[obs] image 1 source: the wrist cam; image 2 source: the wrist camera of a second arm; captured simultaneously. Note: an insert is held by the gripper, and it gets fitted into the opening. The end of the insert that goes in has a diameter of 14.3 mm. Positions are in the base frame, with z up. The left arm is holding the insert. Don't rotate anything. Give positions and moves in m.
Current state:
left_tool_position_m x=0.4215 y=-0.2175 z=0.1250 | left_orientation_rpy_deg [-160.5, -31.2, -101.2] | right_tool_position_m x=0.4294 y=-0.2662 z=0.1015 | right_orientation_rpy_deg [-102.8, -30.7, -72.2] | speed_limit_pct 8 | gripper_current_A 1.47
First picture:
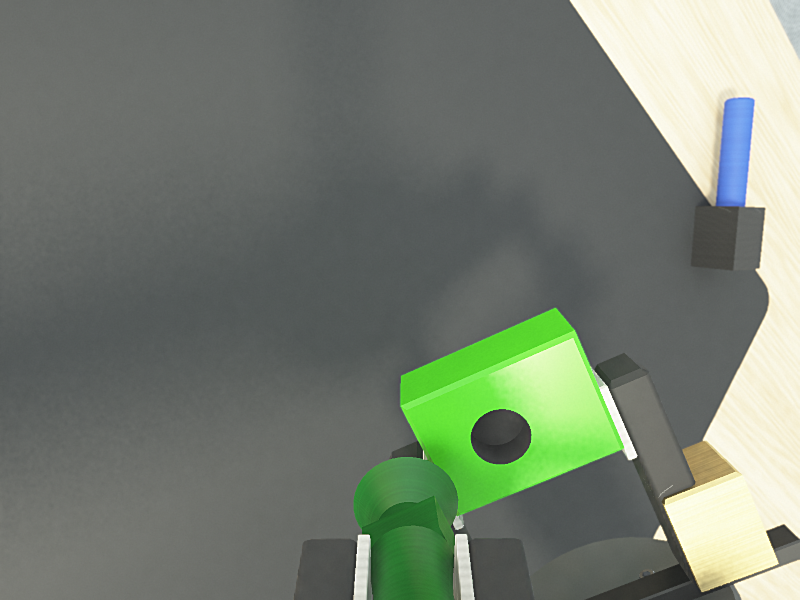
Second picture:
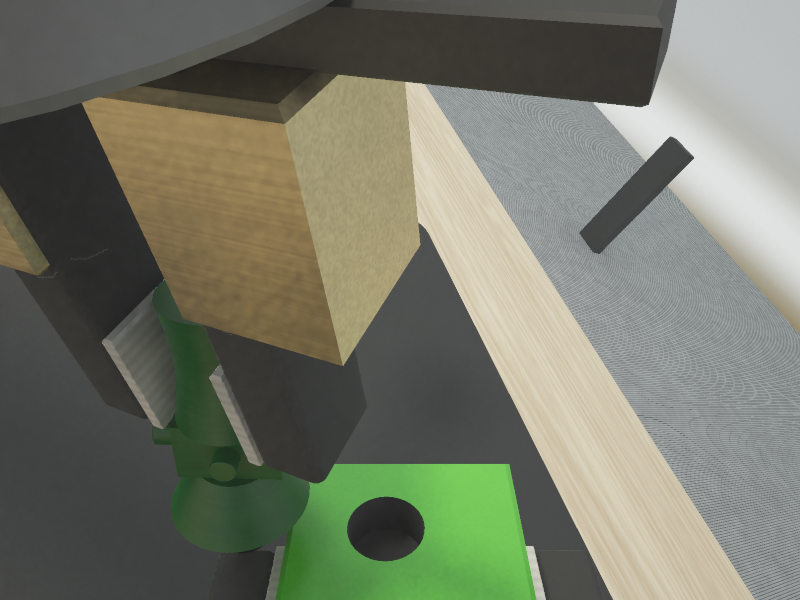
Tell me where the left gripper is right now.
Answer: x=0.4215 y=-0.2175 z=0.1250
